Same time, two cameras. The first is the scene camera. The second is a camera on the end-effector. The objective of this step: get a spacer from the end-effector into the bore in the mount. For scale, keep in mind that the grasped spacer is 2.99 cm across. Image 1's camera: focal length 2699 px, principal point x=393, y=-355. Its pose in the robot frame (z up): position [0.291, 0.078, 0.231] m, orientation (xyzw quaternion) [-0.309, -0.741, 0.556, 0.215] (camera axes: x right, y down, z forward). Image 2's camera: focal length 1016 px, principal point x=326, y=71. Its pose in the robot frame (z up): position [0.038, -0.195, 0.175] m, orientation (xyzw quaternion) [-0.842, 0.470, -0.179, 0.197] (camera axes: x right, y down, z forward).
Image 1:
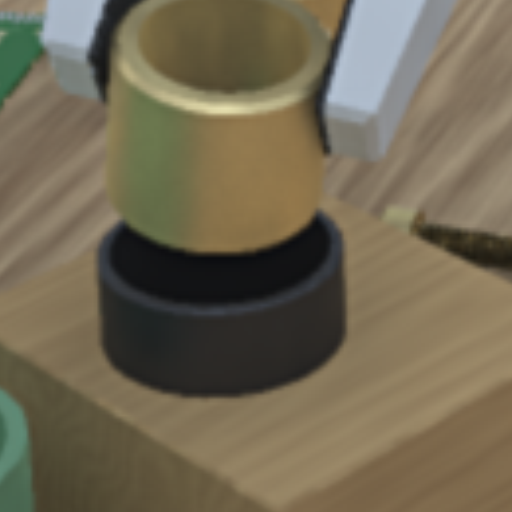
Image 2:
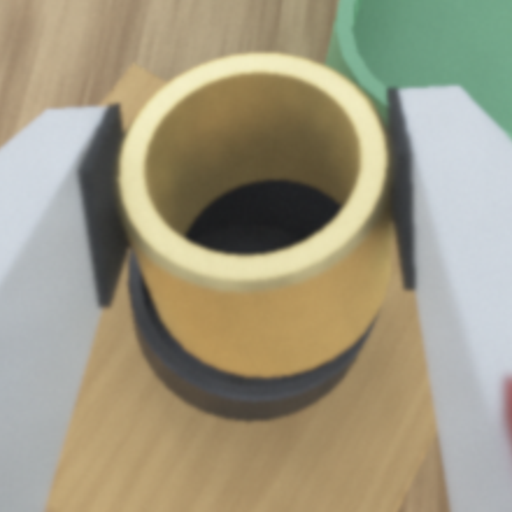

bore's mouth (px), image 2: x=257, y=268
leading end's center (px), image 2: x=270, y=259
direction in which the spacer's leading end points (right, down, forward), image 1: [-0.09, 0.89, 0.44]
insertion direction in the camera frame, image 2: [-0.12, 0.50, 0.86]

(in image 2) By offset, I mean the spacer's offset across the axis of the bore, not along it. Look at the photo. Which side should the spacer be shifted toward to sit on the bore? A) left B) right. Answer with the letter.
A

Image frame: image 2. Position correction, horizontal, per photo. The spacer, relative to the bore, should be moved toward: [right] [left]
Left

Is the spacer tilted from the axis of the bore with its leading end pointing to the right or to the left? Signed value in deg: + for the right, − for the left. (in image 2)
10

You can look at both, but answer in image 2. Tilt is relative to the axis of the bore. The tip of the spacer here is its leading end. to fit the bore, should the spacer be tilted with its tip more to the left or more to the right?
left
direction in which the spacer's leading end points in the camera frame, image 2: [0.04, 0.61, 0.79]

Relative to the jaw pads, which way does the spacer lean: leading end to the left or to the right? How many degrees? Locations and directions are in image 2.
0 degrees

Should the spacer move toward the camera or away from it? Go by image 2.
away

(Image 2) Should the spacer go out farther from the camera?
Yes
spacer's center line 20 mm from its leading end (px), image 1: x=222, y=61
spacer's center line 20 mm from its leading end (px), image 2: x=255, y=174
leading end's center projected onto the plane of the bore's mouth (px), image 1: x=216, y=239
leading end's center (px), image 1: x=214, y=182
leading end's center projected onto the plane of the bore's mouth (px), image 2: x=266, y=281
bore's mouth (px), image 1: x=220, y=246

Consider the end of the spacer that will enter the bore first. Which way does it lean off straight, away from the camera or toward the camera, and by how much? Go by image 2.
Toward the camera, 6°
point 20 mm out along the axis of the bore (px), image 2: x=267, y=210
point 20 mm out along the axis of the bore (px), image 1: x=213, y=114

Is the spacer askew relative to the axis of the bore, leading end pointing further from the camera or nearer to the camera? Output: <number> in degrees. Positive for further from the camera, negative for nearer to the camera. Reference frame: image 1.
10

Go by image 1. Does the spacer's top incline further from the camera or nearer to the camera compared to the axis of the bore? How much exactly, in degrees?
nearer, 10 degrees

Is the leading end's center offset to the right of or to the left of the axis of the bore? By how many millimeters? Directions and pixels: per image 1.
left, 0.4 mm
